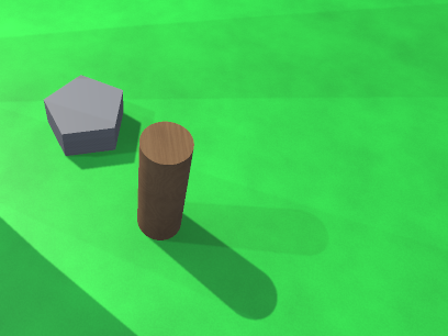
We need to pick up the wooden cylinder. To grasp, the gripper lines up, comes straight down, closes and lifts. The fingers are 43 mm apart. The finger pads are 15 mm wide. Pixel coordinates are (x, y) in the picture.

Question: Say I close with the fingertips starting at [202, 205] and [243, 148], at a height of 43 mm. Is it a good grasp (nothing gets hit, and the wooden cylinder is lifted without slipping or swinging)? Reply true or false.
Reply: false
